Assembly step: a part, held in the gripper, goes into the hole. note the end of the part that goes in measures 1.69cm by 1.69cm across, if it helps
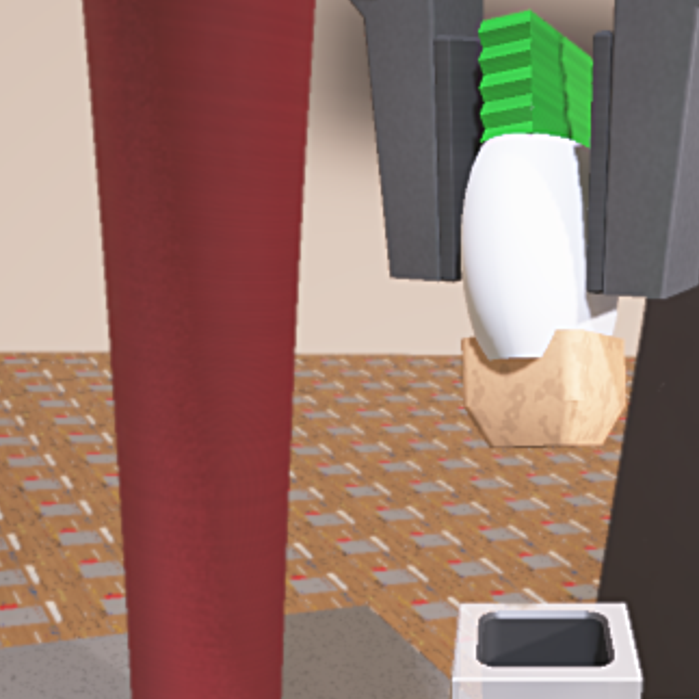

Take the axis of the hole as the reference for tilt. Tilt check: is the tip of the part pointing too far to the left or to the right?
right
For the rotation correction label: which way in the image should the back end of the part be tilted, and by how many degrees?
Right, 2°
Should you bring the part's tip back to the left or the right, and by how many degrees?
The left, 2°
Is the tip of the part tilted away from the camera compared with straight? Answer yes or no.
no
